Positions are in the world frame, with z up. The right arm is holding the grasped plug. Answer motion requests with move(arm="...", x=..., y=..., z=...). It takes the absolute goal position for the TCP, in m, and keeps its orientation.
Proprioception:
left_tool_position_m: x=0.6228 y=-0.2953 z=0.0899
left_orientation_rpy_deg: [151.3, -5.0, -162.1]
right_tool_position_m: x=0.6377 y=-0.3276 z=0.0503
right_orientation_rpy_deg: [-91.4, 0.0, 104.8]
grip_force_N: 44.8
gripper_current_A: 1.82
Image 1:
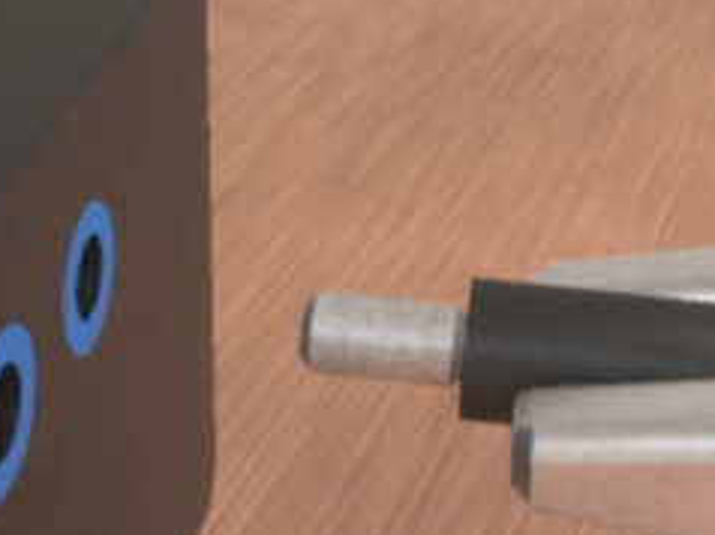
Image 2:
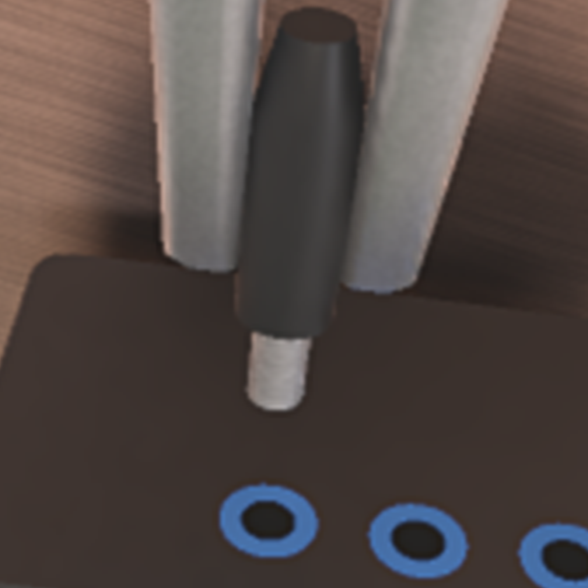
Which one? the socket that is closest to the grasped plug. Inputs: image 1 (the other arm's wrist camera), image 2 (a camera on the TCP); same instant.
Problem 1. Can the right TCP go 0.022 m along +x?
move(arm="right", x=0.6597, y=-0.3276, z=0.0503)
